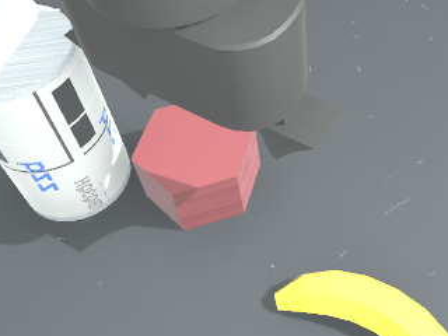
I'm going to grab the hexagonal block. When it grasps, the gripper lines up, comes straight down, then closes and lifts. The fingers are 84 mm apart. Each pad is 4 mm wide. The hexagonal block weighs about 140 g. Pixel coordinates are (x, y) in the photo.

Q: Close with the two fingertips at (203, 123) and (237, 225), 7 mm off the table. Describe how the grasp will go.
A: It's held firmly, and lifts cleanly.
